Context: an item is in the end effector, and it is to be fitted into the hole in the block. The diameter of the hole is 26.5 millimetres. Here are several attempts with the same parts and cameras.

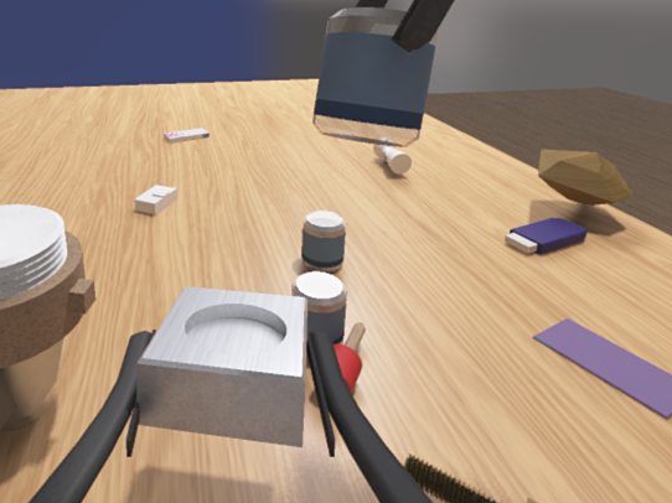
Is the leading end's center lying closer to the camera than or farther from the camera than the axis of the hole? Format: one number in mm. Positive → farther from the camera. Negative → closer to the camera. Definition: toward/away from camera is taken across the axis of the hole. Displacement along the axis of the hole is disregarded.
-10.9
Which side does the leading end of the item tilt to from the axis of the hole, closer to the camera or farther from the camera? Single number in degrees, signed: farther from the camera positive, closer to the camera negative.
-2
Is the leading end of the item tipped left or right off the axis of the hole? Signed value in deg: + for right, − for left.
-6
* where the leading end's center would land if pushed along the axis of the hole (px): (350, 360)
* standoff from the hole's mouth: 51.2 mm

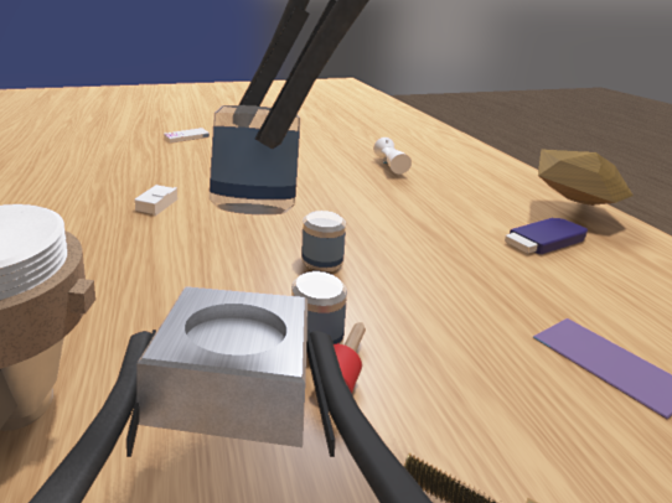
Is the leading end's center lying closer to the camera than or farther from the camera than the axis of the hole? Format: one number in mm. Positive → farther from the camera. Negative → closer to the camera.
+5.5
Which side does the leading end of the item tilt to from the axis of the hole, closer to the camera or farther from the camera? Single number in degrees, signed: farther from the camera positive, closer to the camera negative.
-6
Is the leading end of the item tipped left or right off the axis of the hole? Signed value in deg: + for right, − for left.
-2
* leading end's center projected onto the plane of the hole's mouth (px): (248, 316)
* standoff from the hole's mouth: 29.9 mm
